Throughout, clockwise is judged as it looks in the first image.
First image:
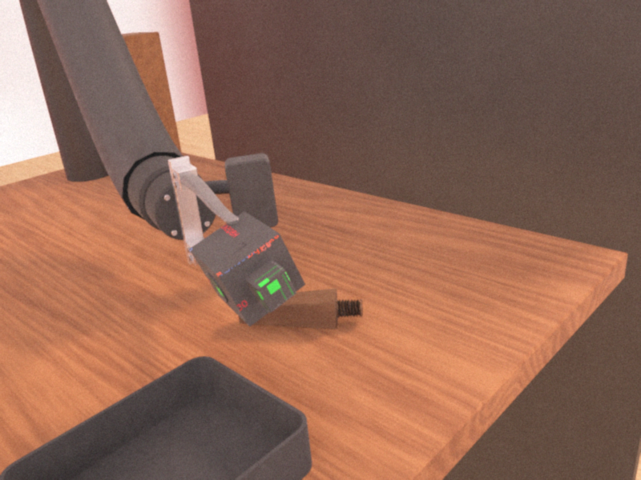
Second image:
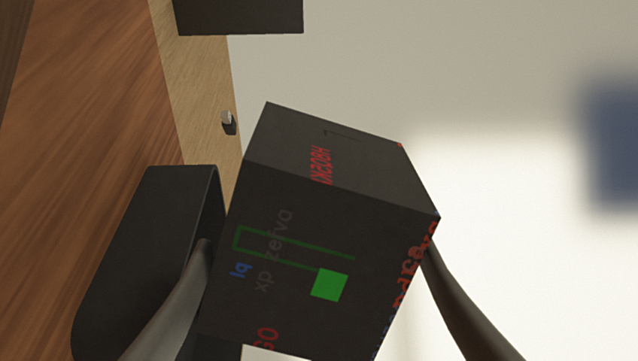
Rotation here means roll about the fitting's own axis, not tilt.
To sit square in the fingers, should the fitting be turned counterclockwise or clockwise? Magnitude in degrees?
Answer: Clockwise, 19 degrees
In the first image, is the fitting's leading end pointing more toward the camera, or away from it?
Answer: Toward
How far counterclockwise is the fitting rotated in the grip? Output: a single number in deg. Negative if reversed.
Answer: 19
